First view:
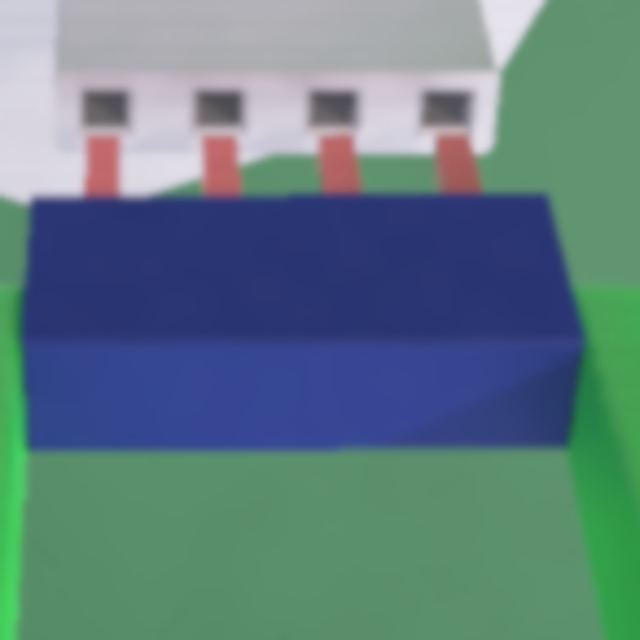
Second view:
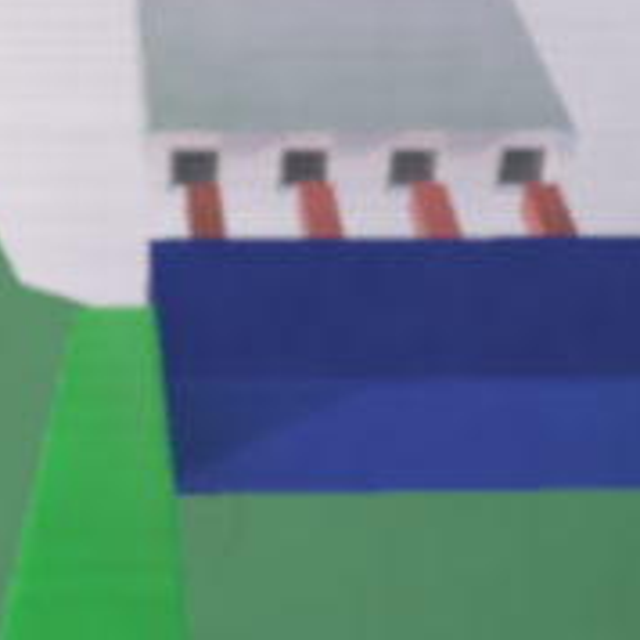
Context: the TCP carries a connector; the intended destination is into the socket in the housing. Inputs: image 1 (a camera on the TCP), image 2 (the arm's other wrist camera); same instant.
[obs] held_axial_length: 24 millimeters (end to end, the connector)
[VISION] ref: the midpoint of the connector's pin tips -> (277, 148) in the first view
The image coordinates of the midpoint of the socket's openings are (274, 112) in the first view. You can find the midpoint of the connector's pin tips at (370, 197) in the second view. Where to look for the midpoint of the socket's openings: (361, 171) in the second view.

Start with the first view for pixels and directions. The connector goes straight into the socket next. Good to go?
Yes. It's lined up and straight, so guide it straight in.
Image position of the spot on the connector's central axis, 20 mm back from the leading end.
(295, 348)
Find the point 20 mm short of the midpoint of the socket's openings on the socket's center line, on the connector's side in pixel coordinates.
(291, 303)
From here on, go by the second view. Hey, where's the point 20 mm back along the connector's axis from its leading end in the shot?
(423, 388)
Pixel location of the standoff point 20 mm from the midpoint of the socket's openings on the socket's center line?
(412, 353)
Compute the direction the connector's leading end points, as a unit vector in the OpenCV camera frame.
[-0.03, -0.52, 0.85]
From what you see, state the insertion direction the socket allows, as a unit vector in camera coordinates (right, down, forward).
[-0.04, -0.52, 0.85]
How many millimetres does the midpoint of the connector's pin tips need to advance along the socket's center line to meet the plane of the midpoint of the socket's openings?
4 mm
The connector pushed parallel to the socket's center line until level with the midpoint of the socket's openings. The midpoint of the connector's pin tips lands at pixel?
(362, 167)
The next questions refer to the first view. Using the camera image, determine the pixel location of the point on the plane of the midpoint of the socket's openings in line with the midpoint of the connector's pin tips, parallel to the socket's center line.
(274, 116)
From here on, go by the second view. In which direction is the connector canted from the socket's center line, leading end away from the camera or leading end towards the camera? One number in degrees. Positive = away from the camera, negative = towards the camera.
0
